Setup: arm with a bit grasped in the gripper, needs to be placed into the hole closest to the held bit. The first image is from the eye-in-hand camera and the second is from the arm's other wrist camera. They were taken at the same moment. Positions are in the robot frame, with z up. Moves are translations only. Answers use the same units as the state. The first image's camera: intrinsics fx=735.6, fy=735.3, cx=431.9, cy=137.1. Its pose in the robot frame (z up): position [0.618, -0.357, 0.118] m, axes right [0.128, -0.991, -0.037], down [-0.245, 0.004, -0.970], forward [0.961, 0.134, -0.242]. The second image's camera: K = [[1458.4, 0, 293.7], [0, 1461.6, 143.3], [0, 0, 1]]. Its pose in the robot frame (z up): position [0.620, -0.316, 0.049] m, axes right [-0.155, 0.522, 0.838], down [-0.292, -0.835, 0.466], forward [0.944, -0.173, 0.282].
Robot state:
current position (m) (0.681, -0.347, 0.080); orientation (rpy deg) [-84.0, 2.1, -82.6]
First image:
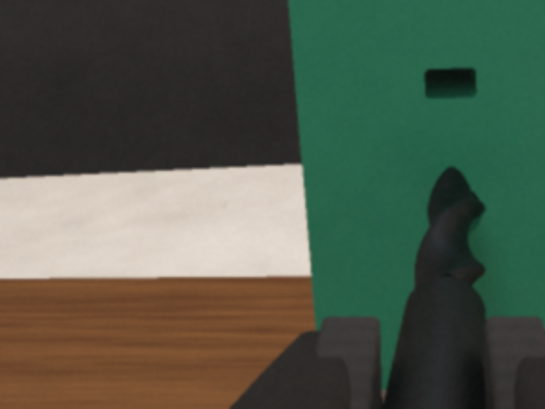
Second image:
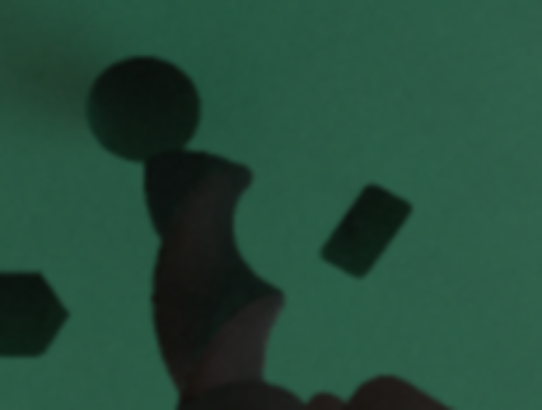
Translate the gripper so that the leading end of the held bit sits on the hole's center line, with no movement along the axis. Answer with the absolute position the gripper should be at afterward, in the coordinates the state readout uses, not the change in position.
(0.681, -0.346, 0.074)
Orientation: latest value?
[-84.0, 2.1, -82.6]
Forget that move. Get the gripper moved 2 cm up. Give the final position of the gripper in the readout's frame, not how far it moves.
(0.681, -0.347, 0.100)
